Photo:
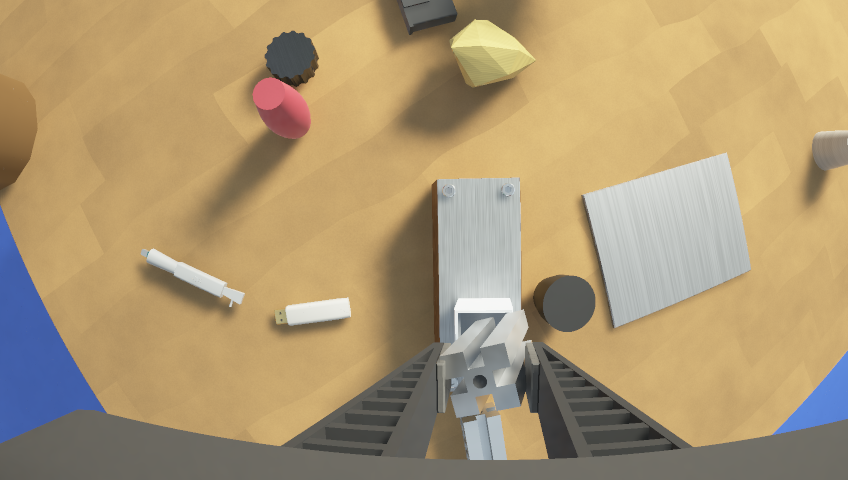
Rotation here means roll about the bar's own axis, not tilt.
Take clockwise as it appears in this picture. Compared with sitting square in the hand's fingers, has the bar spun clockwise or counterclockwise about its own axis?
Counterclockwise

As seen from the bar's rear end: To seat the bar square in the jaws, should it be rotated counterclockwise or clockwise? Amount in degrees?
14.8° clockwise

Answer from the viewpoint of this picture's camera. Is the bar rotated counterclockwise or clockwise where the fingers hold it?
Counterclockwise
